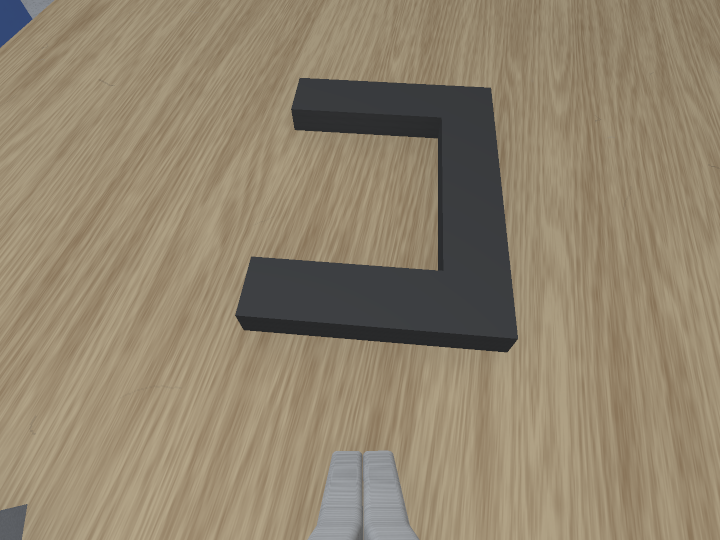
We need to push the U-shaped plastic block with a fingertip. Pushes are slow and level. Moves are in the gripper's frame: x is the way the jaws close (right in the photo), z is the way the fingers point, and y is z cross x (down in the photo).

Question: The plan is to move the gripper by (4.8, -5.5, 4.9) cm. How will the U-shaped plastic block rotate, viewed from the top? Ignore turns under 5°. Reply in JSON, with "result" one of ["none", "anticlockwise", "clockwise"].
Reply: {"result": "anticlockwise"}

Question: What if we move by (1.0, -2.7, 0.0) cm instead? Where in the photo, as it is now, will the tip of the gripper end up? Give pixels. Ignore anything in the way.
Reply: (394, 388)

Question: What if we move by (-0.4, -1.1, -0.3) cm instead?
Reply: (349, 442)
